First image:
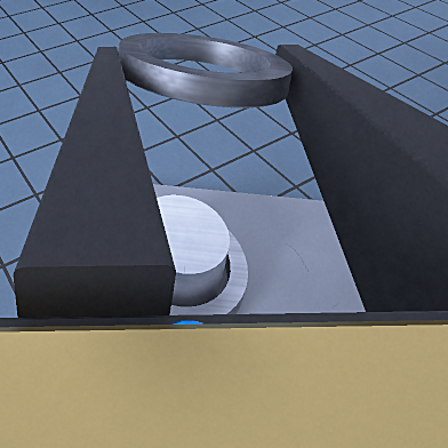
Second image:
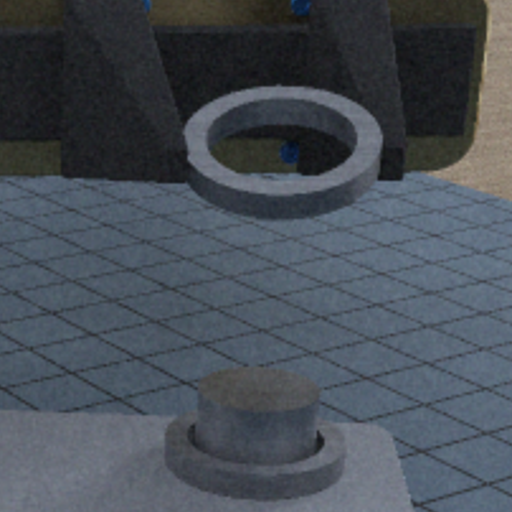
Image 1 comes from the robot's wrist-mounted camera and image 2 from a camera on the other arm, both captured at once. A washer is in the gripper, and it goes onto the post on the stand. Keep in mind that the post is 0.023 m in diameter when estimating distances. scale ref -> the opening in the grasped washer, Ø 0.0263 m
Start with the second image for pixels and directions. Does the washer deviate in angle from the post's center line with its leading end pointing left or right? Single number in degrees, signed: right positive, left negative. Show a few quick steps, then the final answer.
Leading end at (280, 164)
10 mm back along its center line: (282, 114)
If it were straight, that would be at (284, 107)
The difference has a component of 1.7 px left
At about 5.83 px/mm, that's 1.7 / 5.83 = 0.3 mm
Its upper end leans asin(0.3 / 10) = 2° that way, so its leading end points right
=> 2

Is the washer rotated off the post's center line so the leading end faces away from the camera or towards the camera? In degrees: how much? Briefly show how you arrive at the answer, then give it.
If it were straight, the washer would be seen about 76° from end-on
It's seen about 57° from end-on
Its upper end leans 76 - 57 = 19° towards the camera, so its leading end points away from the camera
=> 19° away

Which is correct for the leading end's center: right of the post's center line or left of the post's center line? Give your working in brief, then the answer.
Leading end at (280, 164), post at (259, 388)
Gap along the axis ≈ 43.6 mm
Pushed straight on, it lands at (262, 395)
Its miss has a component of 3.7 px right
Scale that way ≈ 5.34 px/mm
Offset = 3.7 / 5.34 = 0.7 mm
=> right

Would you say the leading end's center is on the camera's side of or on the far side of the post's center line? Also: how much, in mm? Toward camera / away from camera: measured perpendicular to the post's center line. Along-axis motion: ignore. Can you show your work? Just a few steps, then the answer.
The second image: leading end at (280, 164), post at (259, 388)
The first image: leading end at (199, 77), post at (181, 231)
Let g be the gap along the axis, d the offset away from the second image's camera, and s the offset to the right in the second image
s ≈ 0.7 mm
In the second image it looks 39.4 mm out along the axis: 0.93 g + 0.36 d = 39.4
In the first image it looks 30.5 mm out along the axis: 0.64 g - 0.77 d - 0.06 s = 30.5
Solving: g = 43.7 mm, d = -3.4 mm
=> 3.4 mm to the camera's side
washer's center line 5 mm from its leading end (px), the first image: (202, 54)
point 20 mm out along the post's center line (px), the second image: (266, 286)
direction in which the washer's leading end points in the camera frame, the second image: [0.08, 0.71, 0.71]
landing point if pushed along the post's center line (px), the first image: (178, 219)

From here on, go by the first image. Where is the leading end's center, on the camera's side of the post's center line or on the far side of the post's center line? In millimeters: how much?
3.5 mm to the far side

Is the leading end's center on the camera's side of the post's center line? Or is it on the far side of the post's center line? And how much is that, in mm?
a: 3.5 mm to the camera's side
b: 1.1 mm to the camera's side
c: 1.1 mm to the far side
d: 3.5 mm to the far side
d
